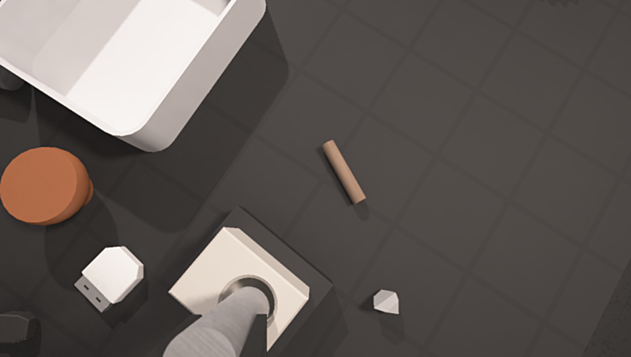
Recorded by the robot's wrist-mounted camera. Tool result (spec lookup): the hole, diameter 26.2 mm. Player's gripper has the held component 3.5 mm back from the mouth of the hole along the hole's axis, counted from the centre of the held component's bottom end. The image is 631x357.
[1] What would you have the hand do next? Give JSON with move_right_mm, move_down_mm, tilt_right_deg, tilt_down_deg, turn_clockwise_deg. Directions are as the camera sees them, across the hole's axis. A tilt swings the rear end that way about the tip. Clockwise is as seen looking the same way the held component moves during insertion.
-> {"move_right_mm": -0.8, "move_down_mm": -0.9, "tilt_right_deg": 0, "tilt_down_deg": 0, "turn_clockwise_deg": 0}
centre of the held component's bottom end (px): [247, 308]
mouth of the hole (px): [247, 305]
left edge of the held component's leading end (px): [226, 308]
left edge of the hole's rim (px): [220, 305]
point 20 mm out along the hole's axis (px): [238, 315]
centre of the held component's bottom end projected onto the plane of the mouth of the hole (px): [249, 307]
